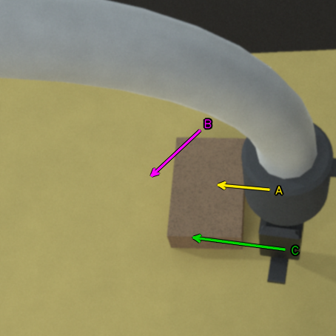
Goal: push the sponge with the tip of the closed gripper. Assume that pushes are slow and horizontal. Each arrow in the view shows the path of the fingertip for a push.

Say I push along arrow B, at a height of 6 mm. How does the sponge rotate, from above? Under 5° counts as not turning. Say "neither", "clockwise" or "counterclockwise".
counterclockwise
